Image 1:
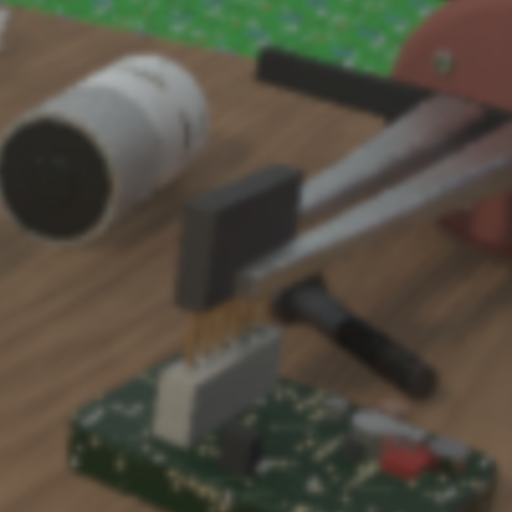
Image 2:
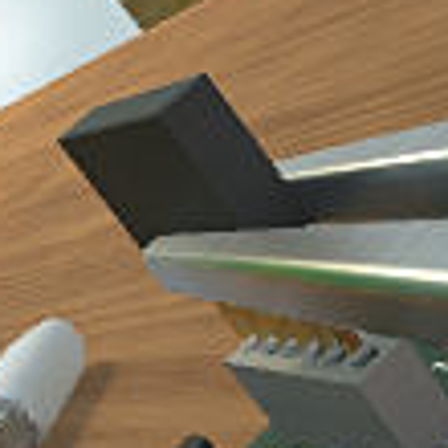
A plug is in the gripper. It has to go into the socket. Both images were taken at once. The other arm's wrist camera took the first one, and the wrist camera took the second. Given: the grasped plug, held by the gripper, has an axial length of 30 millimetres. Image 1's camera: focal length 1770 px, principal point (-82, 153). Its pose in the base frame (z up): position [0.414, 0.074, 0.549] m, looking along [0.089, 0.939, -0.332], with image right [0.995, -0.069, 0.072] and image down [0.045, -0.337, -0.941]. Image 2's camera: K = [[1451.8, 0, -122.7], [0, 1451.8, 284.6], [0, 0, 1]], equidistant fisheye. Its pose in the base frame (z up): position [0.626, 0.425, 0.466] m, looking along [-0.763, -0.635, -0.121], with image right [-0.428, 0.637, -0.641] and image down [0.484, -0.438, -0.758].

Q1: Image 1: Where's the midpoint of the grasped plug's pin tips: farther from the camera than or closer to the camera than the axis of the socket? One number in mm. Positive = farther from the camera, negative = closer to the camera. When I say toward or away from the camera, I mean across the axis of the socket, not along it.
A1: -0.2

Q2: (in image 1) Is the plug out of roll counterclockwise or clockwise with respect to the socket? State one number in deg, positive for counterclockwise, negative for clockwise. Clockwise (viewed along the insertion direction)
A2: 0

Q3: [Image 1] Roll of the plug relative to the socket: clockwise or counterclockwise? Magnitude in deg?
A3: 0 degrees

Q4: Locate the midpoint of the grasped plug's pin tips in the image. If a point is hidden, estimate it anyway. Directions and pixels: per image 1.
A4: (226, 344)

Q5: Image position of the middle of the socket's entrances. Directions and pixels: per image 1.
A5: (224, 351)

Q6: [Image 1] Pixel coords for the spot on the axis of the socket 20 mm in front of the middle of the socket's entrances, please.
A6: (239, 248)

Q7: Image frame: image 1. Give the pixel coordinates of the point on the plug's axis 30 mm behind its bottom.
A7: (246, 186)

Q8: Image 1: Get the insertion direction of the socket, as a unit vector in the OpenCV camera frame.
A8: [-0.07, 0.94, 0.33]

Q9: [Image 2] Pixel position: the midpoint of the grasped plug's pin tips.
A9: (296, 340)

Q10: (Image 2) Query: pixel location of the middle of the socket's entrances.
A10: (306, 350)

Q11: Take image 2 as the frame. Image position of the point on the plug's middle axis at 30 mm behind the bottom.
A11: (125, 111)

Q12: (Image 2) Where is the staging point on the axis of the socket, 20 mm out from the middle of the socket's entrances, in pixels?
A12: (192, 202)

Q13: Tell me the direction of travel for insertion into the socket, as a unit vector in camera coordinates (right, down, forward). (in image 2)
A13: [0.64, 0.76, 0.12]

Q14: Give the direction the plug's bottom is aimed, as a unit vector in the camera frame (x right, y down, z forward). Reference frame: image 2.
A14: [0.63, 0.77, 0.12]

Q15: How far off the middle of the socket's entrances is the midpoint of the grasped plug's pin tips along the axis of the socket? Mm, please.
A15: 1.5 mm

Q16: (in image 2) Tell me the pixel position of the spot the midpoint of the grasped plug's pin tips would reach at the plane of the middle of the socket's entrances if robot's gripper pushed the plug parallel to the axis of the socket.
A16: (305, 351)

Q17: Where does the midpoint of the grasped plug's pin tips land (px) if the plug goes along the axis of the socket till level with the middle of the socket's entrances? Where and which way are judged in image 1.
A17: (225, 351)

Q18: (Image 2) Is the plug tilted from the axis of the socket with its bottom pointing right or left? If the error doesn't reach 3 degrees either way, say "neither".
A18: neither

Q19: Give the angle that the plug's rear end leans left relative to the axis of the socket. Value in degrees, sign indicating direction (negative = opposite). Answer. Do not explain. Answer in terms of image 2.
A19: -1
